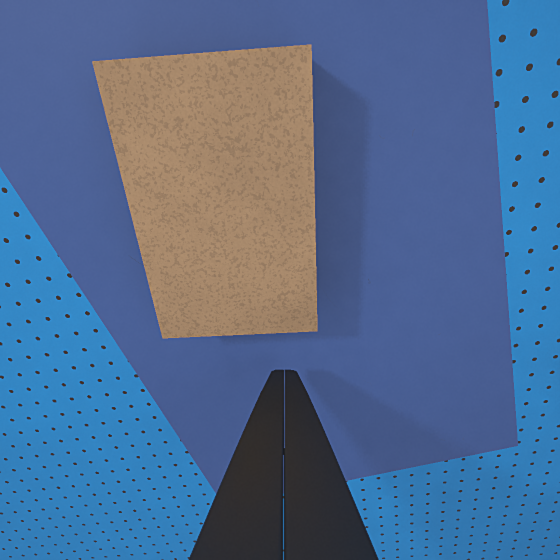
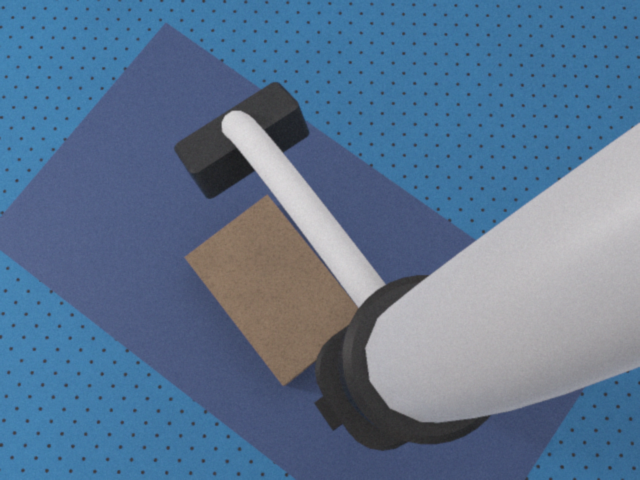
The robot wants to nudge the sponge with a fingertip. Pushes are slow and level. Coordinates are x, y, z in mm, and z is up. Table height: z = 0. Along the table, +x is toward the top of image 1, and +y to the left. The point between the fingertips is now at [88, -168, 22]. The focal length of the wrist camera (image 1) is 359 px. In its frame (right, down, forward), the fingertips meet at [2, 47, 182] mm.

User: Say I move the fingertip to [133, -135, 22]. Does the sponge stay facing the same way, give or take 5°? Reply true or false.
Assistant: false

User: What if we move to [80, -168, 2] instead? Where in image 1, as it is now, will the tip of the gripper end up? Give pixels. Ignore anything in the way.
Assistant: [284, 360]

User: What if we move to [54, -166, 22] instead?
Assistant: [279, 420]
